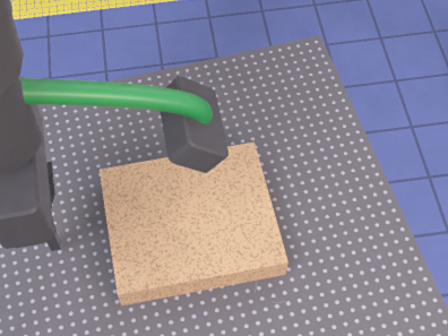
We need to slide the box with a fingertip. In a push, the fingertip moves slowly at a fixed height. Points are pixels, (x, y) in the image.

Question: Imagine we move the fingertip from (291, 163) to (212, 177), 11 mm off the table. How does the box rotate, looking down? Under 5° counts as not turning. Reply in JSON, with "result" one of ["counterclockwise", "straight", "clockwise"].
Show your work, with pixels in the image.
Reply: In the image, it goes mostly left.
The center of mass is at (190, 220).
The push's line passes above the center of mass.
Pushing left, above the center of mass, turns it counterclockwise.
Answer: {"result": "counterclockwise"}
